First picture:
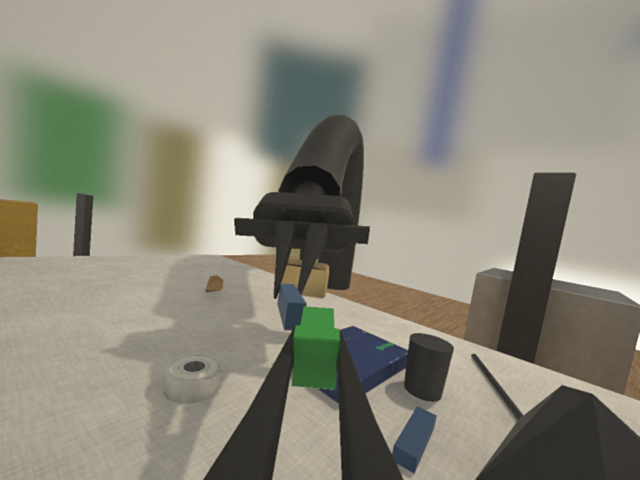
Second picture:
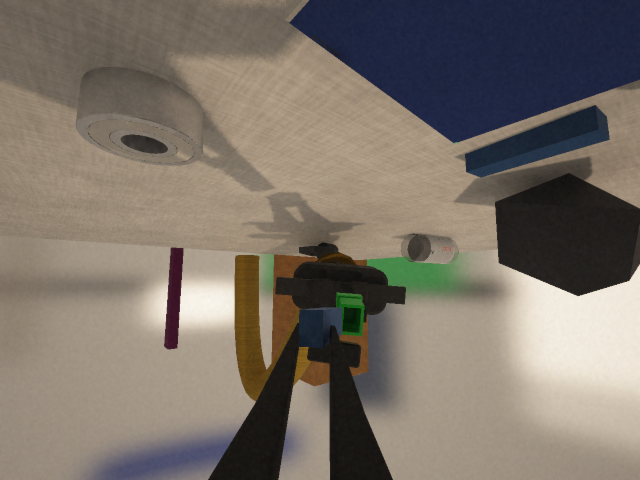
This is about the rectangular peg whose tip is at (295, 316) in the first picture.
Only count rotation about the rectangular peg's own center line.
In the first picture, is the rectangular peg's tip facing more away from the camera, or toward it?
toward
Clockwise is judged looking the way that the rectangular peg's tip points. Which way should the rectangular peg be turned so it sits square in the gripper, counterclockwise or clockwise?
clockwise
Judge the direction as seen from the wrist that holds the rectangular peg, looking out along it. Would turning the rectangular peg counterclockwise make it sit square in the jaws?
no
